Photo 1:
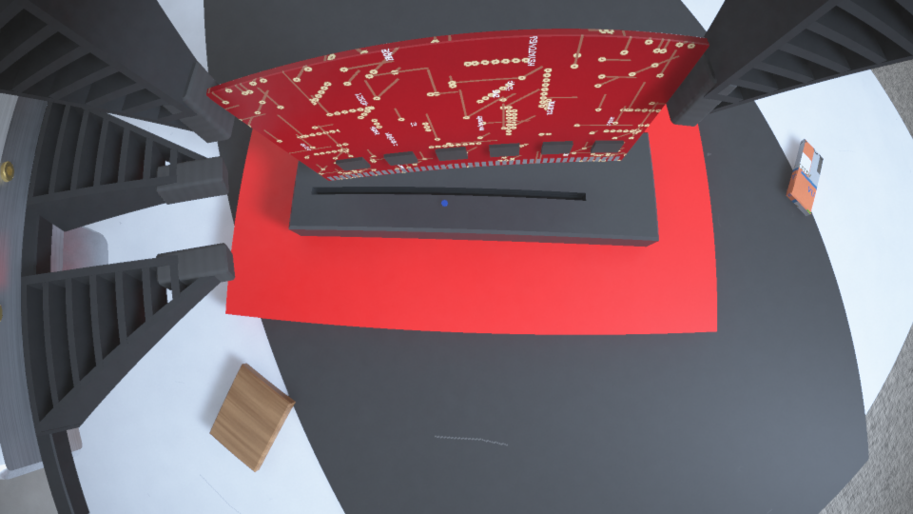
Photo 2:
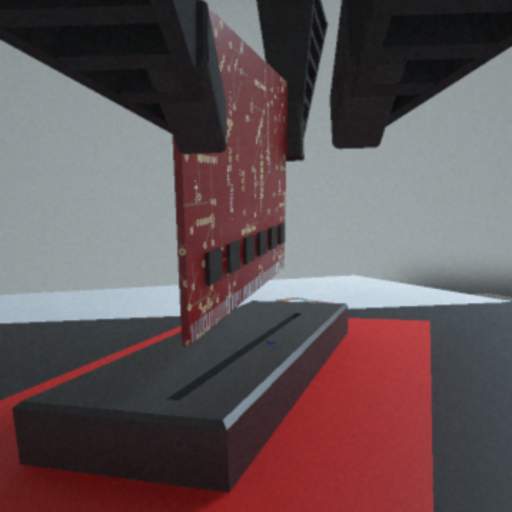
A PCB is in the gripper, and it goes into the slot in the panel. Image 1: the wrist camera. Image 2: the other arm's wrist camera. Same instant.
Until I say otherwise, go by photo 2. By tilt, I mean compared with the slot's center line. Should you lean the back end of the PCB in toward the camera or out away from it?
away
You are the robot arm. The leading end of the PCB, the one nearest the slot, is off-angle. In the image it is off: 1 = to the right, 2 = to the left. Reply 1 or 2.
2
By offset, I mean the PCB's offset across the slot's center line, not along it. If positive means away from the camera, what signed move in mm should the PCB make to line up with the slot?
-10 mm
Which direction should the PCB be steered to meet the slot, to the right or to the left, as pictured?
It should be steered to the right.
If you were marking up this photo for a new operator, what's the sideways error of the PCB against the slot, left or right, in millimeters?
Left, 2 mm
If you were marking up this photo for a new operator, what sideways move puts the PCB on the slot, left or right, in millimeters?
Right, 2 mm
